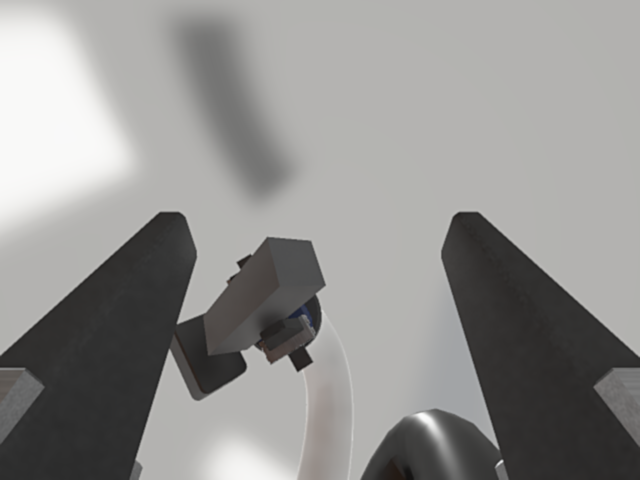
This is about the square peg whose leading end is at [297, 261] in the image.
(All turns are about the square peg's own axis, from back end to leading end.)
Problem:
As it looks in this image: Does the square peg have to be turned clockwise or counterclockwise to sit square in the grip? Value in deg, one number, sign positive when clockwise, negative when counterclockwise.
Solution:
-18.4

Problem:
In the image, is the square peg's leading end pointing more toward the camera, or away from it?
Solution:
toward
